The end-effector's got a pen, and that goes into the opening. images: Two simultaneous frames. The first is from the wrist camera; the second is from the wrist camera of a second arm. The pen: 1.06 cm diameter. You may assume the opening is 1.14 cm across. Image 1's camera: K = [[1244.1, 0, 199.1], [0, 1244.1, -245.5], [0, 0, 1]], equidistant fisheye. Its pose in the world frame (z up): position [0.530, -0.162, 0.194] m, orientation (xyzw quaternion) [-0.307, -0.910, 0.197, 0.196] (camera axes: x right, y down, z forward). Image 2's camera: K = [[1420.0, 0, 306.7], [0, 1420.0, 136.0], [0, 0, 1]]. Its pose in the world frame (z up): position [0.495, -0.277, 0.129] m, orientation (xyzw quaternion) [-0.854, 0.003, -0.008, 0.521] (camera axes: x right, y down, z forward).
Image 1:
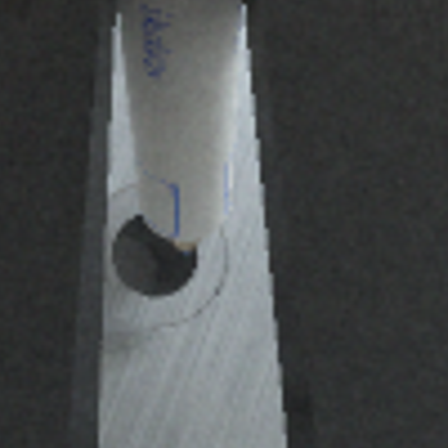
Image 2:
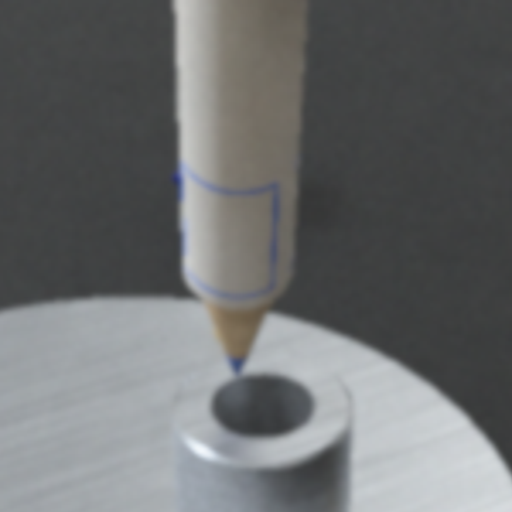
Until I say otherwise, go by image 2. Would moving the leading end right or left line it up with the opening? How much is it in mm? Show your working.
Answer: Leading end at [237, 371], opening at [262, 404]
Gap along the axis ≈ 3.0 mm
Pushed straight in, it lands at [237, 393]
Its miss has a component of 25.2 px left
Scale that way ≈ 9.28 px/mm
Offset = 25.2 / 9.28 = 2.7 mm
Answer: Right, 2.7 mm
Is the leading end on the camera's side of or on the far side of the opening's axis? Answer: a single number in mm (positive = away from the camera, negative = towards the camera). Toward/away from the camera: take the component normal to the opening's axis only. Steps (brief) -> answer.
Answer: Image 2: leading end at [237, 371], opening at [262, 404]
Image 1: leading end at [186, 250], opening at [155, 254]
Let g be the gap along the axis, d the offset away from image 2's camera, and s the offset to the right in image 2
s ≈ -2.7 mm
In image 2 it looks 3.6 mm out along the axis: 0.79 g + 0.61 d + 0.01 s = 3.6
In image 1 it looks 1.4 mm across the axis (down is positive): 0.97 d + 0.23 s = 1.4
Solving: g = 3.0 mm, d = 2.1 mm
Answer: 2.1
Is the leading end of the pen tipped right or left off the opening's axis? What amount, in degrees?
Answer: Left, 1°
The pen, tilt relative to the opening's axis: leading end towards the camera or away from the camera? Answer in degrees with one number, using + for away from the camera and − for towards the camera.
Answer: 19
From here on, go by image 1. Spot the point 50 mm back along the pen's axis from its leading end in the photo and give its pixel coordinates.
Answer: [181, 70]
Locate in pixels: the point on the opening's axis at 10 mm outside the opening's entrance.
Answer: [172, 245]
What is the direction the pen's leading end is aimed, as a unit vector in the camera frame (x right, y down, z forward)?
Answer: [0.00, 0.67, 0.74]
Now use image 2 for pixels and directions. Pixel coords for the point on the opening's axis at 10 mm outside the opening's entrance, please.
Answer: [262, 327]
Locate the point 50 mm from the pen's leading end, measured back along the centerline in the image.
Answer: [241, 19]
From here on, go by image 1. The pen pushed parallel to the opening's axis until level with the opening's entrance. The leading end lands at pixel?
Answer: [181, 253]
